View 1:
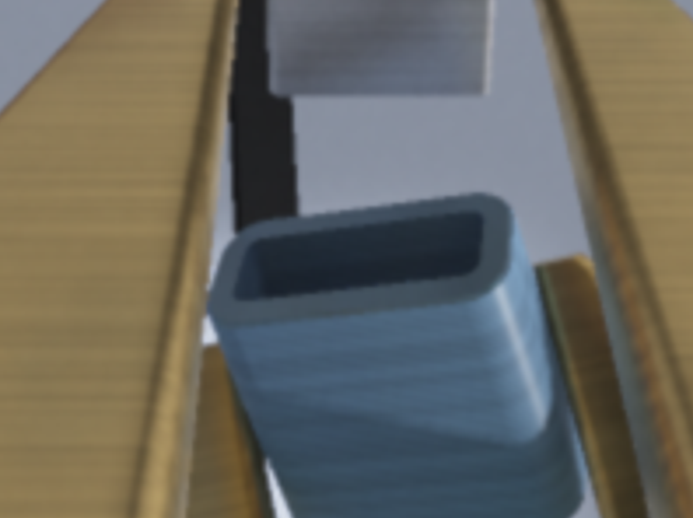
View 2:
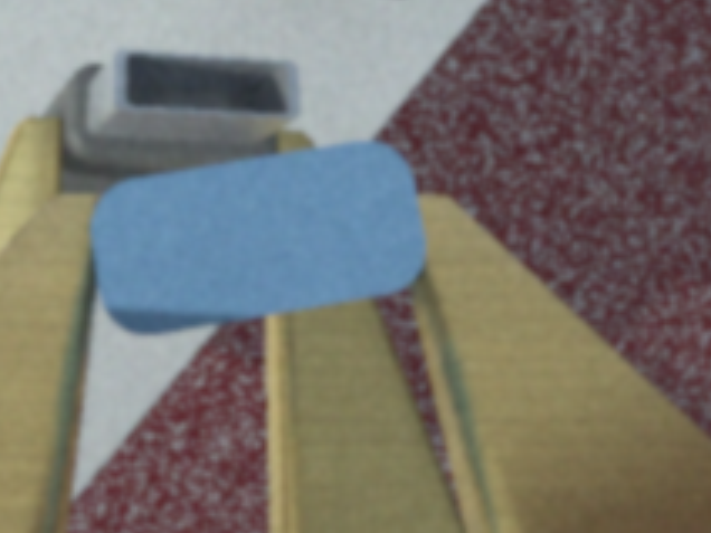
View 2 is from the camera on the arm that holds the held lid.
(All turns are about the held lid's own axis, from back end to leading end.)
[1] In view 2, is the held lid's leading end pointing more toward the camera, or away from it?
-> away

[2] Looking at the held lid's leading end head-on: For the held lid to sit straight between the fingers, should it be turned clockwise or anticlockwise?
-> anticlockwise

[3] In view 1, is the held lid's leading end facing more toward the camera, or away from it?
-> toward
